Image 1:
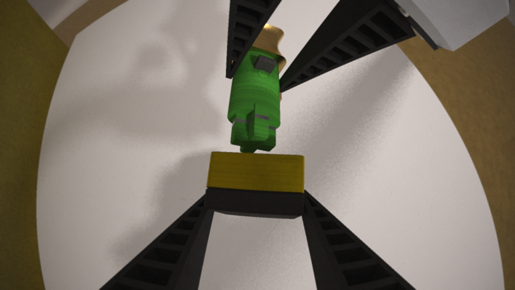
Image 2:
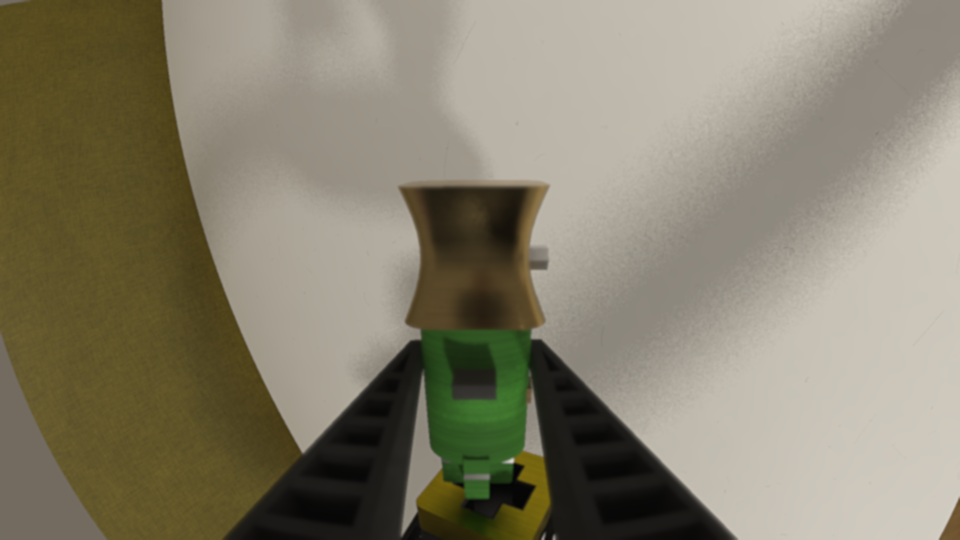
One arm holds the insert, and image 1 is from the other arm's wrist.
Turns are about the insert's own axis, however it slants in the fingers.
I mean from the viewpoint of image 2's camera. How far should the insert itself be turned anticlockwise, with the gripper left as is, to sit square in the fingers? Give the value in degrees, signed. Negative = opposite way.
2
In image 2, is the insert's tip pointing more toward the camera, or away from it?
away
